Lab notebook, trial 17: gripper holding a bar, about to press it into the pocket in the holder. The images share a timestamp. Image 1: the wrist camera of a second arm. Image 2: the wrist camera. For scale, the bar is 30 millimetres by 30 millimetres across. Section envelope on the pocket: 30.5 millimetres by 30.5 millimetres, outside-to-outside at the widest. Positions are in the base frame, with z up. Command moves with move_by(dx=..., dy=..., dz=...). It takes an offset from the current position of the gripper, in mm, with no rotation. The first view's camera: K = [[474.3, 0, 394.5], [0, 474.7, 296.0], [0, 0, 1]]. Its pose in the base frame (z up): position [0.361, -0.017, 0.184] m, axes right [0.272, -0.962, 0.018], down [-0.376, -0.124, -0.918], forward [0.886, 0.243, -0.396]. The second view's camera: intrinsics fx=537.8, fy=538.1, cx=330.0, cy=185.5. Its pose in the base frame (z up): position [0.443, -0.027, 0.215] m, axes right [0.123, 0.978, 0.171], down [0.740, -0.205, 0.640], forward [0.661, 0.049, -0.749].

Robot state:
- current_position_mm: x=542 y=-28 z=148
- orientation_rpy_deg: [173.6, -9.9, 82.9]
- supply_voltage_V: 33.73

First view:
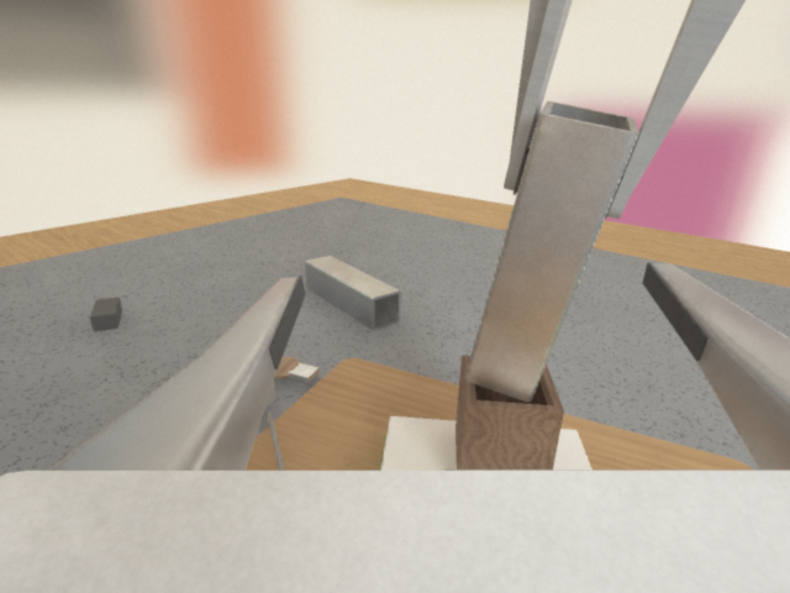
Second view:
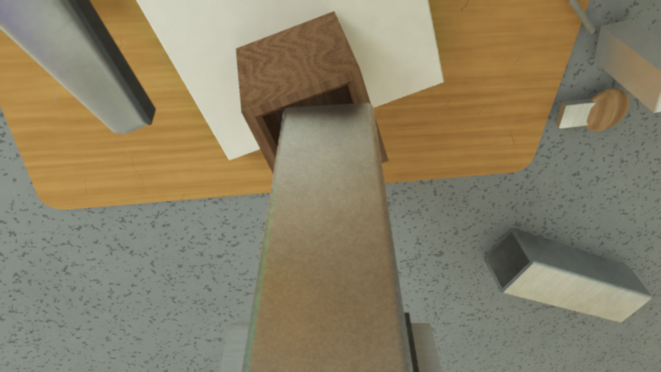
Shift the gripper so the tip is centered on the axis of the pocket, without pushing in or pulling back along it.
move_by(dx=-1, dy=-3, dz=0)
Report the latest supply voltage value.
33.73 V
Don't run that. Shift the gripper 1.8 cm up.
move_by(dx=0, dy=0, dz=18)
